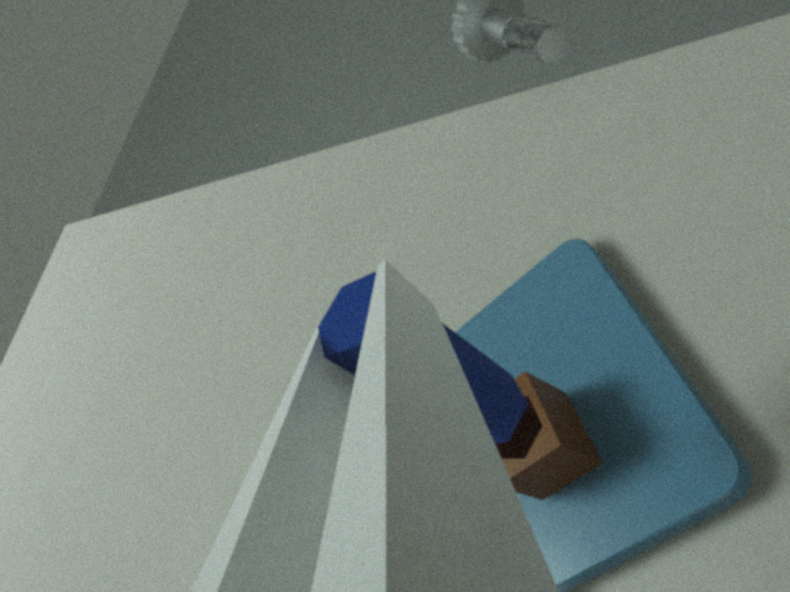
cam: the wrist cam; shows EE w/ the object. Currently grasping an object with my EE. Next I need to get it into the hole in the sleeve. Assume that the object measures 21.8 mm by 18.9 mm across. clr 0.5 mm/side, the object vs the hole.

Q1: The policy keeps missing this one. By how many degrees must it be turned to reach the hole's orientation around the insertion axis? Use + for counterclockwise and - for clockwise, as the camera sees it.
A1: -8°
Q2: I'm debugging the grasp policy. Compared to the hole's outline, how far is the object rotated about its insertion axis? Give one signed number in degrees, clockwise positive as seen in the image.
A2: -8°
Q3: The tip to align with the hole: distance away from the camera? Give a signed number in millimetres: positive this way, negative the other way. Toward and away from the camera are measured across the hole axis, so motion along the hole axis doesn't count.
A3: 17.4
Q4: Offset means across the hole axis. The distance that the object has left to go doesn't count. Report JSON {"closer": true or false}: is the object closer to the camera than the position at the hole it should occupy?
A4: {"closer": true}
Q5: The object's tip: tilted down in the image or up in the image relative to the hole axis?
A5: down
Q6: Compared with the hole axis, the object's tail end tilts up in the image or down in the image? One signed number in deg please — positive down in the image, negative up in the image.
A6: -8
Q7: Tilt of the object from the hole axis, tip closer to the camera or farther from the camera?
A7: closer
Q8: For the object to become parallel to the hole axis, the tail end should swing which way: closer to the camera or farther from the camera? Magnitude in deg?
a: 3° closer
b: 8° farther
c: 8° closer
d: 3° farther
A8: a
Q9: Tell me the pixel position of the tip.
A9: (493, 410)
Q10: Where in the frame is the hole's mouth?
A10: (511, 427)
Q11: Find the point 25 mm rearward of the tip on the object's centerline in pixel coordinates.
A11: (432, 369)
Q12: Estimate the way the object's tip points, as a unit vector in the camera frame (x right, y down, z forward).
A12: [0.68, 0.49, 0.54]
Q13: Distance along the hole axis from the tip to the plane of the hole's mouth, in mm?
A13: 32.2 mm
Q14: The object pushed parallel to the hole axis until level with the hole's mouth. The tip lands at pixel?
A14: (558, 439)
